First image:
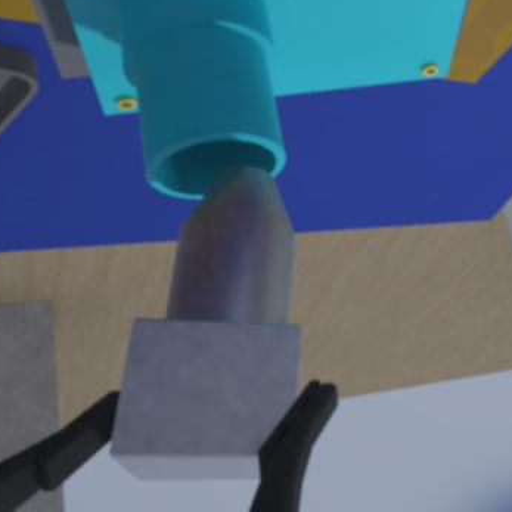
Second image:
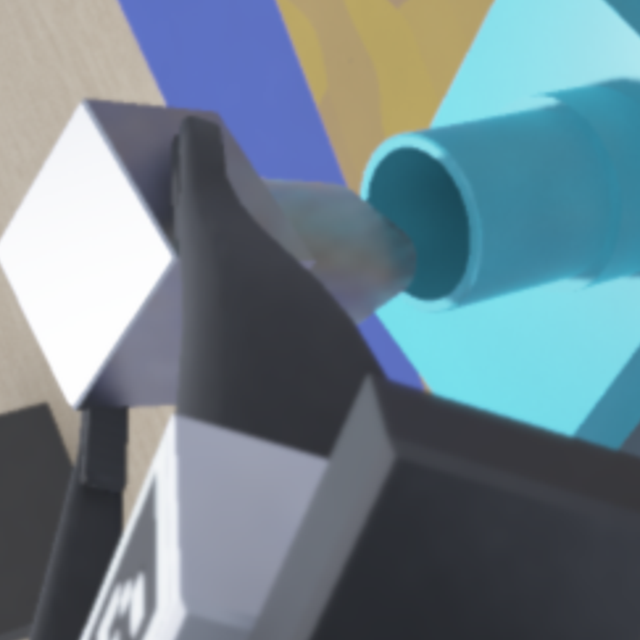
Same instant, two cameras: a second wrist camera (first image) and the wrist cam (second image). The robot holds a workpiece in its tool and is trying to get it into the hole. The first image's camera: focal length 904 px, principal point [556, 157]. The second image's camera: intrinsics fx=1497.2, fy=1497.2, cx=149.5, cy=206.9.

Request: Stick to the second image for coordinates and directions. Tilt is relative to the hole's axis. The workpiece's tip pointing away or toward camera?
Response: away
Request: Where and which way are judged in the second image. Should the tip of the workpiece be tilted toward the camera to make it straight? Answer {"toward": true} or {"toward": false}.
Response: {"toward": true}
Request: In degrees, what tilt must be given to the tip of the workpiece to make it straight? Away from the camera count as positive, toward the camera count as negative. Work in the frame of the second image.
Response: -10°
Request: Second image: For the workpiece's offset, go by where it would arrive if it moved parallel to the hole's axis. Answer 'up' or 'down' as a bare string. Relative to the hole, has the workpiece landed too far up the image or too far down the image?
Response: down
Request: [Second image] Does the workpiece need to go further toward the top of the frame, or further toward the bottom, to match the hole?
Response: Further toward the top
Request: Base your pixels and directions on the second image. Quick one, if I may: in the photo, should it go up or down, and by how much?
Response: Up, 4.3 mm
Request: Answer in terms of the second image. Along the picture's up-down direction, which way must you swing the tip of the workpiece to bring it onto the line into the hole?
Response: Upward
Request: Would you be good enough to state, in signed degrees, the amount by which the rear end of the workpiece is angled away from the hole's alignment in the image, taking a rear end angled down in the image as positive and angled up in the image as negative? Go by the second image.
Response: -10°
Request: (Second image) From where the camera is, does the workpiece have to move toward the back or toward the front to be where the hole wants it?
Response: front
